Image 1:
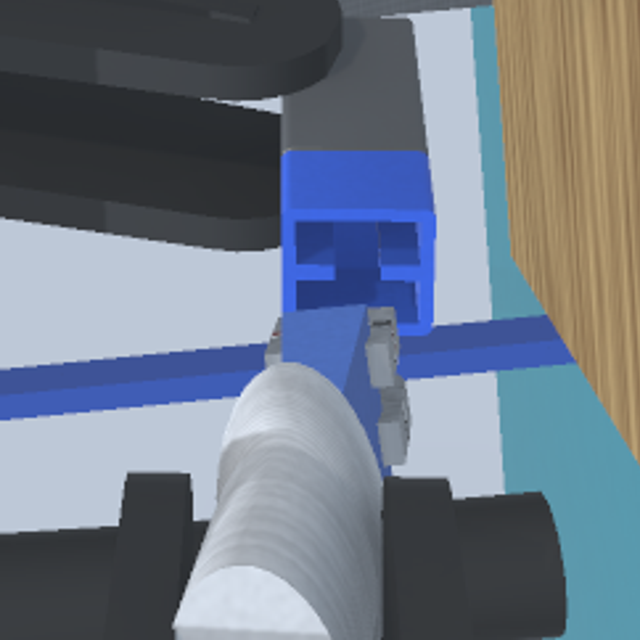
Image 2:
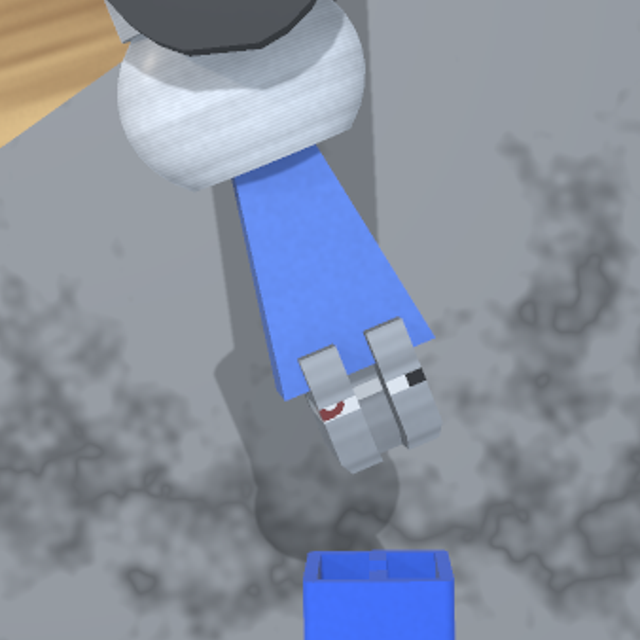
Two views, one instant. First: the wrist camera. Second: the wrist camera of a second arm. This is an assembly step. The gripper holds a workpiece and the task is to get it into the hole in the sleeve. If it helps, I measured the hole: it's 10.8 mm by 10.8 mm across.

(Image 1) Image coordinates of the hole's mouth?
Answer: (357, 273)

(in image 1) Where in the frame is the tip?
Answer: (345, 363)

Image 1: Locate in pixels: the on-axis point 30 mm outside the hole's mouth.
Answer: (371, 517)

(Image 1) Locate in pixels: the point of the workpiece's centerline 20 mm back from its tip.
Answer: (324, 450)

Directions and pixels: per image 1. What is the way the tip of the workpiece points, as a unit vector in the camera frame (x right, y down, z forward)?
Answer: [0.18, -0.07, 0.98]

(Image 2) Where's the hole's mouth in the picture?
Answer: (377, 565)

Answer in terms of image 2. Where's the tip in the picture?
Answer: (387, 447)

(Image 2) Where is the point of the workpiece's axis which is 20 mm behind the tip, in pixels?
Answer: (304, 240)

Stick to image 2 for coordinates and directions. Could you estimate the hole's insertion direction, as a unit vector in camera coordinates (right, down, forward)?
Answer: [0.02, 1.00, 0.07]

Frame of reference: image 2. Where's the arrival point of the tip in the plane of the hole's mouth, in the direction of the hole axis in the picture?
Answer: (389, 568)

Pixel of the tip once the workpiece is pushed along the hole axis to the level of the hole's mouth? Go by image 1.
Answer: (342, 282)

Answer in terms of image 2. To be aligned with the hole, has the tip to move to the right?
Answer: no

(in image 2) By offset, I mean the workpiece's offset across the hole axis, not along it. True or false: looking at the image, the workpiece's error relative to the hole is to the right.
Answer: True

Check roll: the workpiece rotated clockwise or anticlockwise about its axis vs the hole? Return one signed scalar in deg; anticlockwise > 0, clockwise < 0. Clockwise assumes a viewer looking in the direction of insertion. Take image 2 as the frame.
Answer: 10

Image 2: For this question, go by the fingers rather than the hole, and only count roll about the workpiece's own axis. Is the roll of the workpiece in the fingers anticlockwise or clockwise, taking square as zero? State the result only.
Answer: anticlockwise

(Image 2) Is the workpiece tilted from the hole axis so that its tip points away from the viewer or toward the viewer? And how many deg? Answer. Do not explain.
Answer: 7° away

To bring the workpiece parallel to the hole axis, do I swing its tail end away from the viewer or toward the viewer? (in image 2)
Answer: away

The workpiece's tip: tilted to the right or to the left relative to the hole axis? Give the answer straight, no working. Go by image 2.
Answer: right

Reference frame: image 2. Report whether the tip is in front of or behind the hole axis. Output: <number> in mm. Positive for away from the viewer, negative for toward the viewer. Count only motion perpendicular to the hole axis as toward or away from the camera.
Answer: -1.3

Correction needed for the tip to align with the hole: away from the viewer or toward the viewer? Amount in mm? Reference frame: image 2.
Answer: 1.3 mm away

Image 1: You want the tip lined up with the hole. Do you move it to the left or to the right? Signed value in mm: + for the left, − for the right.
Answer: -1.4

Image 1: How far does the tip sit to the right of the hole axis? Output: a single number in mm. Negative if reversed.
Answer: -1.4
